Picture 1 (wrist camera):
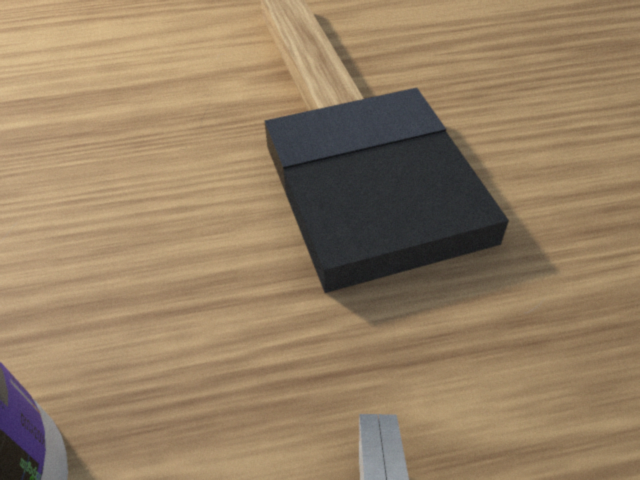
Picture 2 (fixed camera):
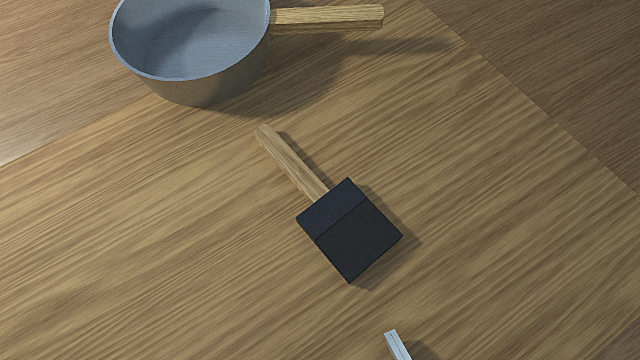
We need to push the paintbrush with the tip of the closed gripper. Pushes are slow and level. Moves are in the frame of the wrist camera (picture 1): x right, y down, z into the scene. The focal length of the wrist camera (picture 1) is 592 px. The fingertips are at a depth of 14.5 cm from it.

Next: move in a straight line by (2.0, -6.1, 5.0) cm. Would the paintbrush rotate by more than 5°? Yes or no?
Yes

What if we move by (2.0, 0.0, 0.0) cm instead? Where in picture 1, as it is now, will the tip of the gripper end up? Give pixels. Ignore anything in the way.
(460, 437)
